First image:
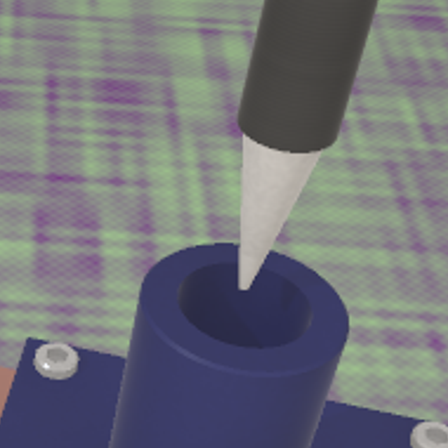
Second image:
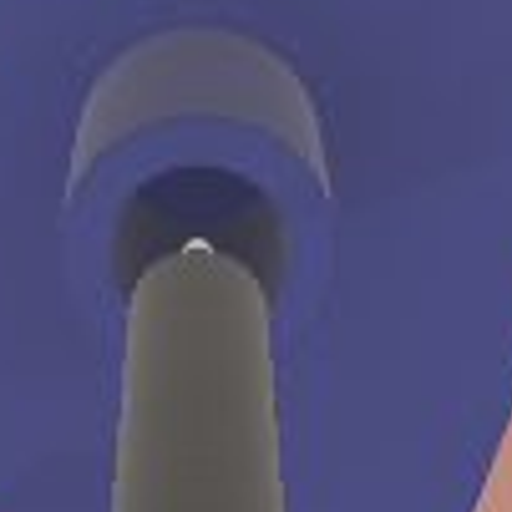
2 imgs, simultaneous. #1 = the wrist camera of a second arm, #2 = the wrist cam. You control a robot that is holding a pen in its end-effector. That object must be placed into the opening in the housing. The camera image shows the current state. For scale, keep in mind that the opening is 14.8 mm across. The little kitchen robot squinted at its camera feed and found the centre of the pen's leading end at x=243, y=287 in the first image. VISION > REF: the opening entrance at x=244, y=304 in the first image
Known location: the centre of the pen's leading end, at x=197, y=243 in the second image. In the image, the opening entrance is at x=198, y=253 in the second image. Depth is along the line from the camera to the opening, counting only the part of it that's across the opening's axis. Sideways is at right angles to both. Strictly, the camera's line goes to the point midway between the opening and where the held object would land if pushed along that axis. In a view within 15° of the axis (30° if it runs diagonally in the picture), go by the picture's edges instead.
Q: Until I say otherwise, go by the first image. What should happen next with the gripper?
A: It's lined up and straight, so guide it straight in.
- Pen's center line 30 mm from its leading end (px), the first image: x=308, y=46
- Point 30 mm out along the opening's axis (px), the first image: x=308, y=65
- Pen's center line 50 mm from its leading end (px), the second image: x=197, y=437
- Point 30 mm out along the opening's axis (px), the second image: x=198, y=357
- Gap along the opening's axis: 1 mm
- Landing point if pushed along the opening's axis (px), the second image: x=197, y=239
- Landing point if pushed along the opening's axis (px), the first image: x=241, y=297
